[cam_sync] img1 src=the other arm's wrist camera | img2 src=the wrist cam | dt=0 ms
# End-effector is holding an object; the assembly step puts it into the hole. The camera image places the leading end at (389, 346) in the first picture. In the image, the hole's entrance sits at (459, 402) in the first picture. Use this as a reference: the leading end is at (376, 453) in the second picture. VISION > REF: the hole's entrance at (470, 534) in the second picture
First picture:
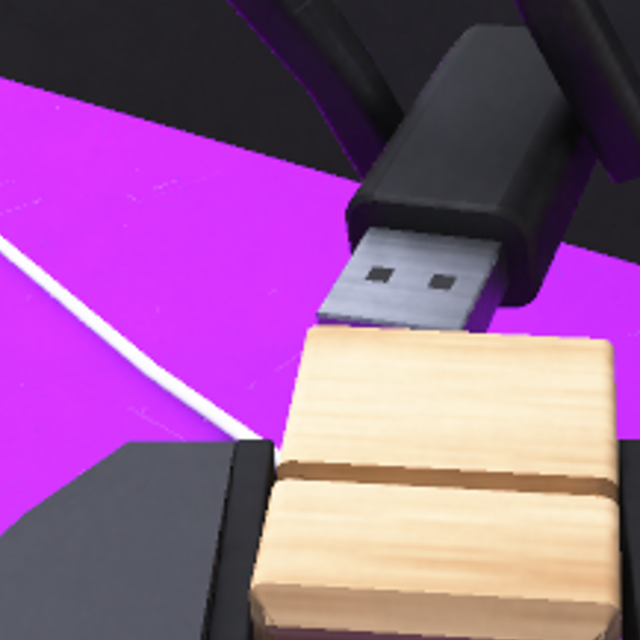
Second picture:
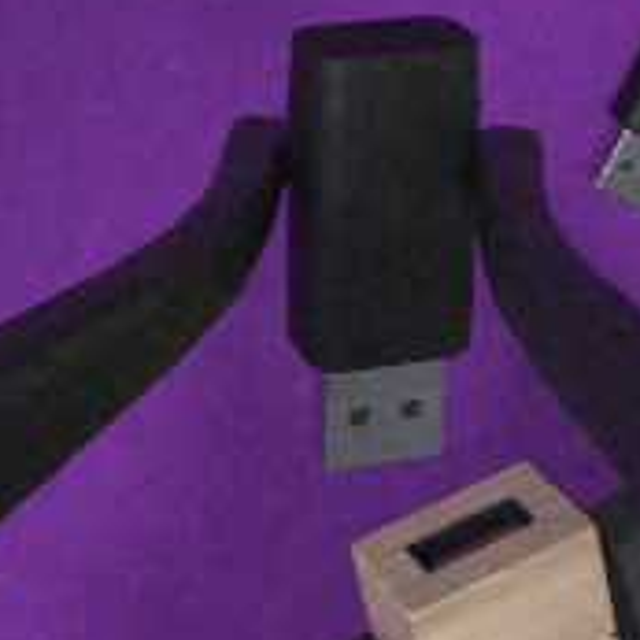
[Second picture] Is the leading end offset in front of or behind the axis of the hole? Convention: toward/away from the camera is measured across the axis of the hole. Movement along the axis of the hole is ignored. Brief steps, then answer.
The second picture: leading end at (376, 453), hole at (470, 534)
The first picture: leading end at (389, 346), hole at (459, 402)
Let g be the gap along the axis, d the offset away from the second picture's camera, and s the offset to the right in the second picture
s ≈ -7.2 mm
In the second picture it looks 9.1 mm out along the axis: 0.78 g + 0.63 d + 0.01 s = 9.1
In the first picture it looks 3.7 mm out along the axis: 0.69 g - 0.67 d + 0.29 s = 3.7
Solving: g = 10.2 mm, d = 1.9 mm
So: Behind
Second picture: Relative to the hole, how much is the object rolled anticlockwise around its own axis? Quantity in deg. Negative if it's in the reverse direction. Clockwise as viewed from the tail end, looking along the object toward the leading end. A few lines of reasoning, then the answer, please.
Across its leading end, its midline runs from (317, 462) to (433, 444)
Matched to the hole, that would run from (320, 466) to (430, 441)
So it's rolled about 6° clockwise
So: -6
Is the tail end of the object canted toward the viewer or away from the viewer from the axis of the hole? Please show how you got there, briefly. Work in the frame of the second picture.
If it were straight, the object would be seen about 54° from end-on
It's seen about 60° from end-on
Its tail end leans 60 - 54 = 6° away from the viewer, so its leading end points toward the viewer
So: Away
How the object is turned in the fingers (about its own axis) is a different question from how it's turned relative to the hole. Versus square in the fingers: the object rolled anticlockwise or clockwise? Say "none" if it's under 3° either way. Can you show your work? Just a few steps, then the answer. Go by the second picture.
Across its leading end, its midline runs from (317, 462) to (433, 444)
Square in the fingers, that would run from (314, 449) to (438, 457)
So it's rolled about 24° anticlockwise
So: Anticlockwise
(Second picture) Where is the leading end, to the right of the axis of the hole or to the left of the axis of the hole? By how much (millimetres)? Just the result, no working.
Left, 7.2 mm
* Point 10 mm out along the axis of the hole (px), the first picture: (468, 309)
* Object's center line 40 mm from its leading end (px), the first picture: (530, 86)
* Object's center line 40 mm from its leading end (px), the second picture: (384, 66)
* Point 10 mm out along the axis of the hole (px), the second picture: (452, 452)
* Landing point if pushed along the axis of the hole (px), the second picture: (396, 537)
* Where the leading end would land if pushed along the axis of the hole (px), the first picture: (374, 443)
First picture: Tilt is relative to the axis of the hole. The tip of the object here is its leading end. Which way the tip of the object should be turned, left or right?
It should be turned to the right.
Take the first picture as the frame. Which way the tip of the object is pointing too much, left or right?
It points too much to the left.
